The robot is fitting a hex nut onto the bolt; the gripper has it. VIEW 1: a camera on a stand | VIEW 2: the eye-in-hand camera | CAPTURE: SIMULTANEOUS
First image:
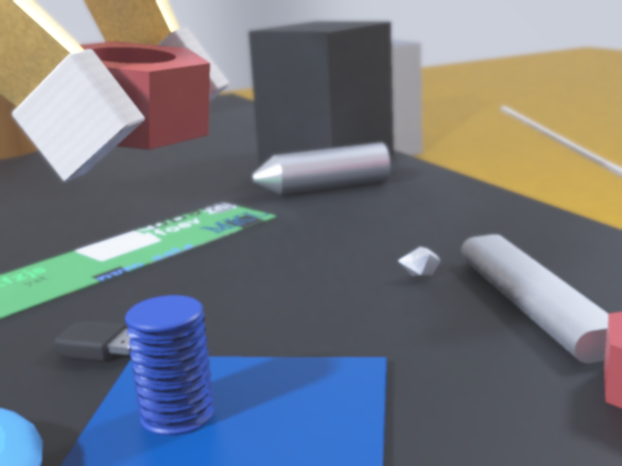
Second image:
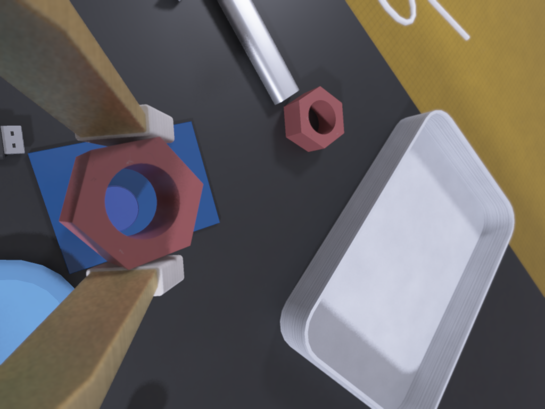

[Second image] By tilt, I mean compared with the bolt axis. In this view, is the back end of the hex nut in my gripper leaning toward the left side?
No
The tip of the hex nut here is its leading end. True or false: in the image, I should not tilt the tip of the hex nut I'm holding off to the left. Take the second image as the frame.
True
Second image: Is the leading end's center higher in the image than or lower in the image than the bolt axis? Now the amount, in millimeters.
2 mm higher
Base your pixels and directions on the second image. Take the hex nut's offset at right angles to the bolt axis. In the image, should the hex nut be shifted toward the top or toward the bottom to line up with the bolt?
Toward the bottom
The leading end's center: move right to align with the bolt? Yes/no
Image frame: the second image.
Yes
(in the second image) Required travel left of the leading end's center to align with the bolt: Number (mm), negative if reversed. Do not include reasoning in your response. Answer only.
-5
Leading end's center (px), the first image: [131, 127]
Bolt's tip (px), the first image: [164, 310]
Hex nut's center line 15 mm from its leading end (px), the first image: [130, 74]
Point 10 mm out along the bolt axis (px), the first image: [160, 279]
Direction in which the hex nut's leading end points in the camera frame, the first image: [-0.08, 0.92, 0.38]
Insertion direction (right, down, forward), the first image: [0.06, 0.94, 0.32]
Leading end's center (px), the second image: [124, 202]
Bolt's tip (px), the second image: [115, 208]
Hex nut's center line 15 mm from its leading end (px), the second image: [138, 201]
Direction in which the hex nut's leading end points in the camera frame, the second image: [-0.62, 0.01, 0.78]
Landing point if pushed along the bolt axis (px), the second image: [104, 204]
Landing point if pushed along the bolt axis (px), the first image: [154, 305]
